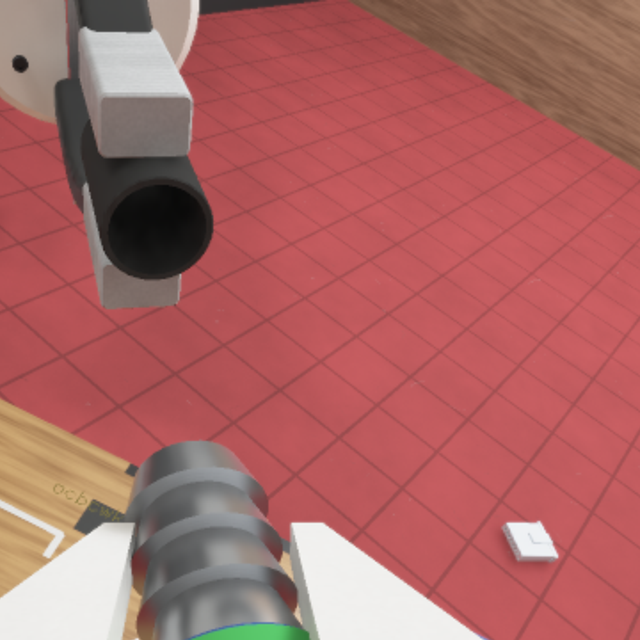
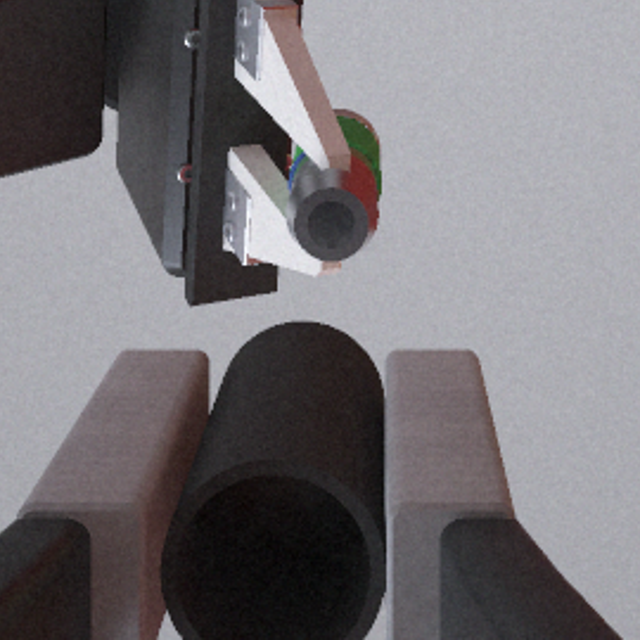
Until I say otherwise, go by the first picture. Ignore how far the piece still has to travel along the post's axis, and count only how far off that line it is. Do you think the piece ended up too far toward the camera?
Yes

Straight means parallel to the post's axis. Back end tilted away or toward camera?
toward

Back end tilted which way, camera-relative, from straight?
Toward the camera.

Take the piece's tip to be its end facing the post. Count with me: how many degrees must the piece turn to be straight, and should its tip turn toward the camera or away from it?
2 degrees, toward the camera.

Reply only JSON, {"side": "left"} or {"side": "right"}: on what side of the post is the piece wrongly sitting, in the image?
{"side": "right"}

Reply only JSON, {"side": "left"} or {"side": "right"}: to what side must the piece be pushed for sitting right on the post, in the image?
{"side": "left"}

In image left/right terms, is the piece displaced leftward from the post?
No

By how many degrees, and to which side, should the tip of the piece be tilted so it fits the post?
2° to the left

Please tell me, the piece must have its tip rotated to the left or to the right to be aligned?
To the left.
